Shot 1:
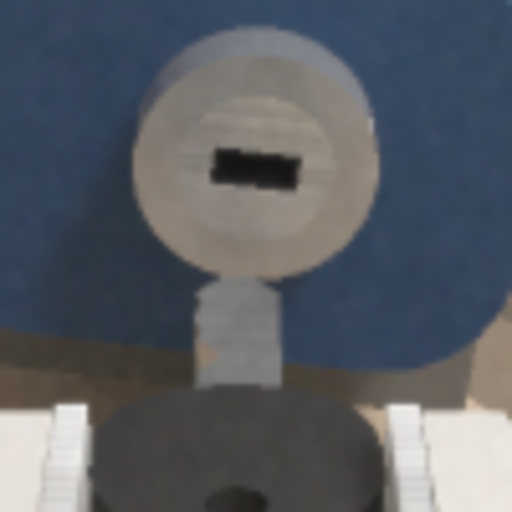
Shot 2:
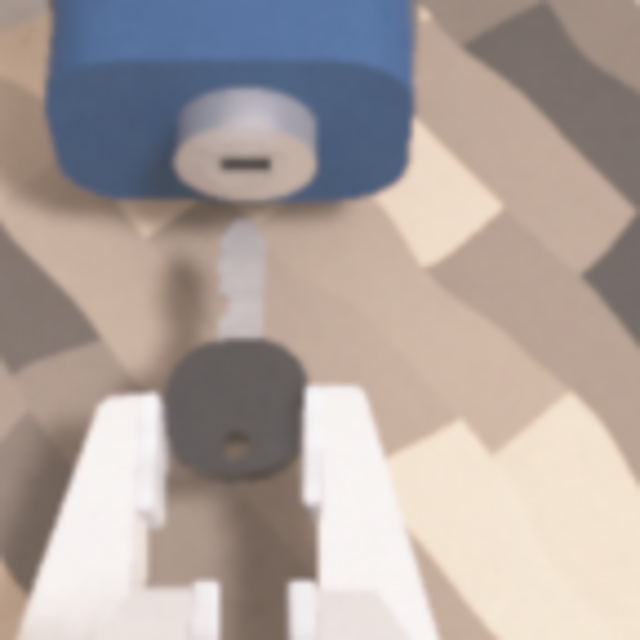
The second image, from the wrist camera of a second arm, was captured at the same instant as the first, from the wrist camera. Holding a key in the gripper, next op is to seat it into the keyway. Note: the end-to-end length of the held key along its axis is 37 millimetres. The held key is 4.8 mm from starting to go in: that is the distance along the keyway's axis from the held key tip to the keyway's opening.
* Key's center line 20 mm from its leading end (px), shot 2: (239, 355)

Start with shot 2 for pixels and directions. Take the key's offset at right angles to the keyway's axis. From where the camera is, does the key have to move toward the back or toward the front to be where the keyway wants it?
front
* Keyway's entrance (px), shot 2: (245, 164)
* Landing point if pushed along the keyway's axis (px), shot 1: (236, 262)
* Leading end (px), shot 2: (243, 225)
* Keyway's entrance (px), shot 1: (255, 169)
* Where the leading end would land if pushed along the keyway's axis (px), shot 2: (244, 195)
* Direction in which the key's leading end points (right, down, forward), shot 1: [0.01, -0.38, 0.93]
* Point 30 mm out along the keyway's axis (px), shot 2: (239, 365)
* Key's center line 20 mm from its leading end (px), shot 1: (236, 420)
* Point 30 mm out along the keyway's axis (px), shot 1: (259, 353)
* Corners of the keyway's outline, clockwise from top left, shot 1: (214, 146), (302, 156), (296, 192), (209, 182)
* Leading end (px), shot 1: (236, 290)

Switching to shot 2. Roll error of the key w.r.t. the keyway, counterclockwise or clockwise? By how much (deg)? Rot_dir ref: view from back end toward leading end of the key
7° counterclockwise

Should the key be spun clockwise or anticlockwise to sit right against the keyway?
clockwise
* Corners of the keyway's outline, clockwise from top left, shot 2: (219, 158), (270, 158), (271, 170), (220, 170)

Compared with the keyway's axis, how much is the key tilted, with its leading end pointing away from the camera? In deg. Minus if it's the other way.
0
